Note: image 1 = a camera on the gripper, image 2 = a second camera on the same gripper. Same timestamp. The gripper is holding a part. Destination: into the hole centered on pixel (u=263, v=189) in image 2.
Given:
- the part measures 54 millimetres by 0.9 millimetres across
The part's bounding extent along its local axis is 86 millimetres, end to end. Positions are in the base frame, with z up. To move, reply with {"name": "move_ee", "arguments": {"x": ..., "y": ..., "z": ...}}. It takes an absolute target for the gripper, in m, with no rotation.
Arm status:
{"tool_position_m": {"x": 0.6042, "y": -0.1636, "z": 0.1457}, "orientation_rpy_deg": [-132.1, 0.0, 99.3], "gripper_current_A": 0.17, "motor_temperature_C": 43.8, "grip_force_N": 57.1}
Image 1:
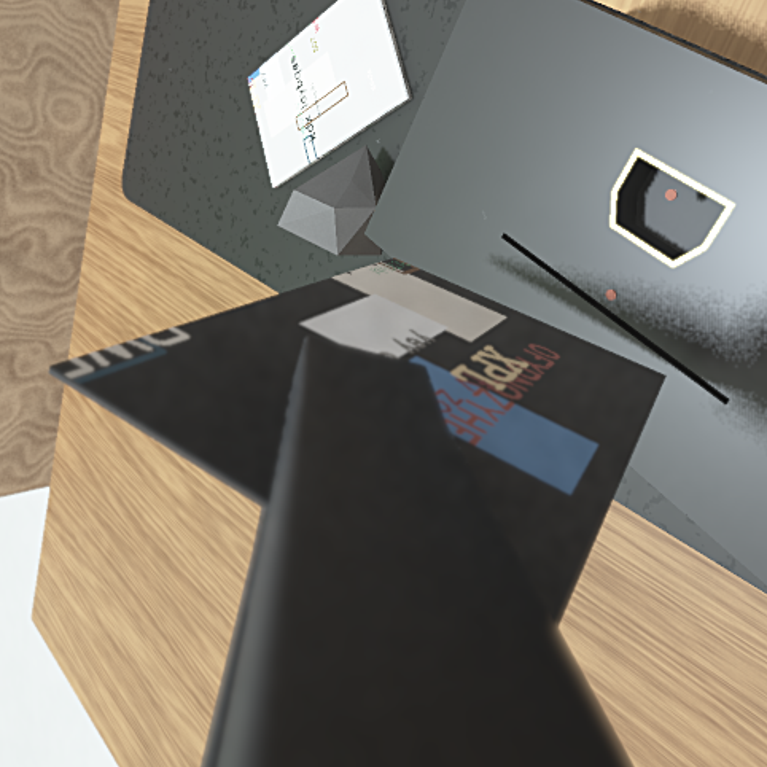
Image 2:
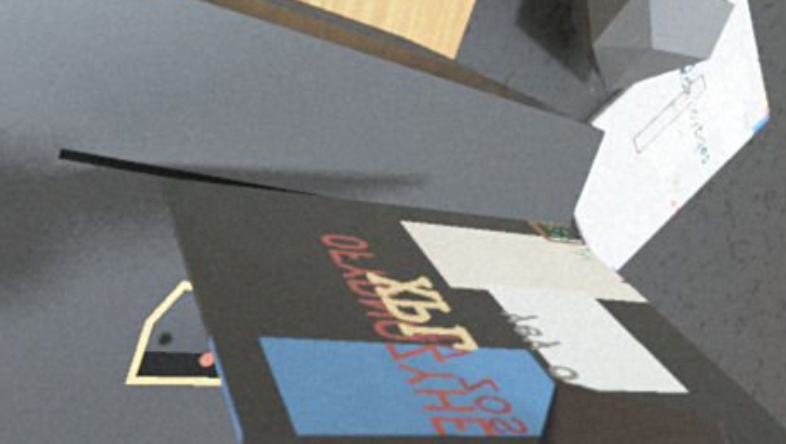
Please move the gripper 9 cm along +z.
{"name": "move_ee", "arguments": {"x": 0.6042, "y": -0.1636, "z": 0.2357}}

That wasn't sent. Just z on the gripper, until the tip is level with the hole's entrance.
{"name": "move_ee", "arguments": {"x": 0.6042, "y": -0.1636, "z": 0.1302}}
